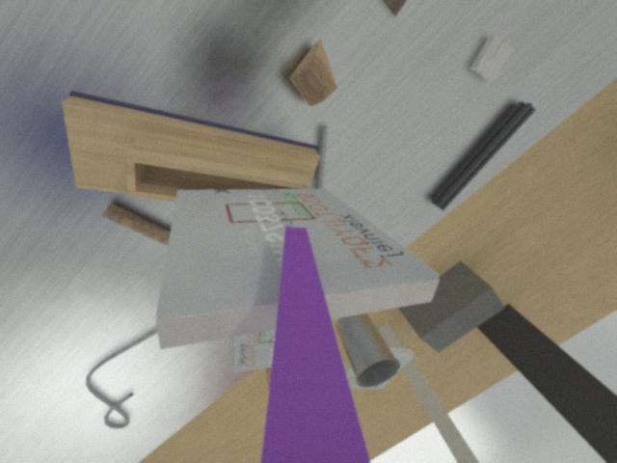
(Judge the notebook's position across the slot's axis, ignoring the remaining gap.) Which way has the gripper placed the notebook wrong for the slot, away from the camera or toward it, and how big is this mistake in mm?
Away from the camera, 5.2 mm.
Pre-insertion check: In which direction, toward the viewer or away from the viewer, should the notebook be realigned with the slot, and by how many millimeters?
Toward the viewer, 5.2 mm
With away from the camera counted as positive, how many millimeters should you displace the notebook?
-5.2 mm
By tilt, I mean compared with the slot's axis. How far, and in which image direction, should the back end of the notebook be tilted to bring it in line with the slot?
5.5° to the left
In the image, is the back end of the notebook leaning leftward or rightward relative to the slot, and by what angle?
Rightward, 5.5°
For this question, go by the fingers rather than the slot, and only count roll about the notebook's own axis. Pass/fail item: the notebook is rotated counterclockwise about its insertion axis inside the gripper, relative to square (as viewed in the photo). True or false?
False
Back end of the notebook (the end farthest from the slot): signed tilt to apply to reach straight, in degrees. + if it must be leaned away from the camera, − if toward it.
9.6°
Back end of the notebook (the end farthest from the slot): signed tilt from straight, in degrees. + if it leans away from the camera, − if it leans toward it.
-9.6°
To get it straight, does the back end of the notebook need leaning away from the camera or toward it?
Away from the camera
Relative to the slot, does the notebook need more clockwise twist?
Yes.
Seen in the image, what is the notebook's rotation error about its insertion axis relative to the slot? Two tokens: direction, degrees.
anticlockwise 8.2
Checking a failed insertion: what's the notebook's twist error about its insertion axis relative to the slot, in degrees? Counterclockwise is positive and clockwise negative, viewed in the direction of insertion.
8.2°
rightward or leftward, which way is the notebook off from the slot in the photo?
rightward
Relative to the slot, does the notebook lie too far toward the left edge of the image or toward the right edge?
It lies too far toward the right edge.
